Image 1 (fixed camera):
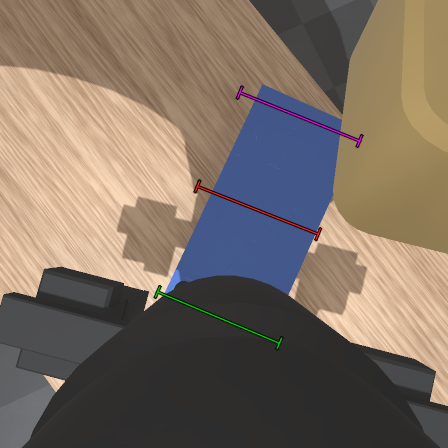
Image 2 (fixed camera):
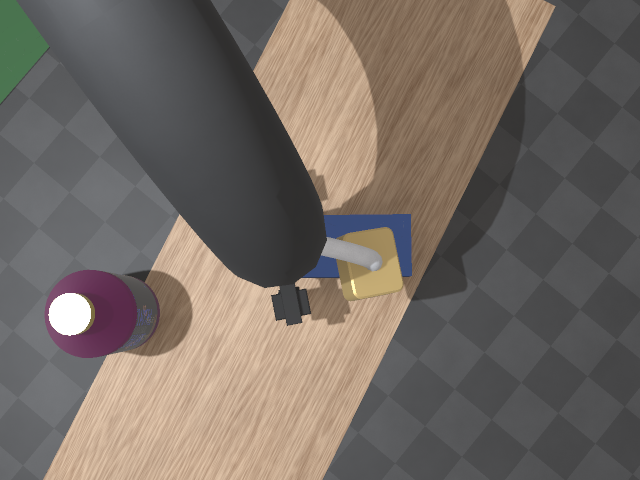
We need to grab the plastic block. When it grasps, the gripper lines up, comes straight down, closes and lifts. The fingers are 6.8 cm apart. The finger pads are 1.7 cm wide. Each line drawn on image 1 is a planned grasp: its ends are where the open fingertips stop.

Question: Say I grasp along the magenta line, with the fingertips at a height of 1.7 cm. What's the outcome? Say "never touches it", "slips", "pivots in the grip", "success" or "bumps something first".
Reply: success
